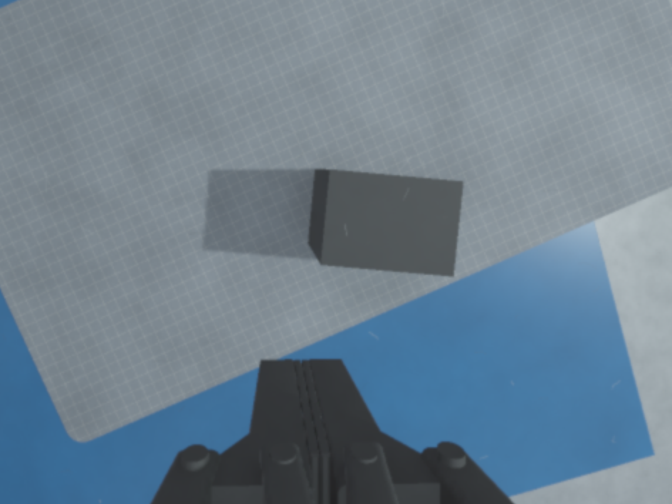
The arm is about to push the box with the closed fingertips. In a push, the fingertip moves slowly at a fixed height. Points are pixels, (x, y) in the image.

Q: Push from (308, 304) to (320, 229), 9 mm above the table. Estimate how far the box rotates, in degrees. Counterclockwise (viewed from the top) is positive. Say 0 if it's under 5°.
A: -18
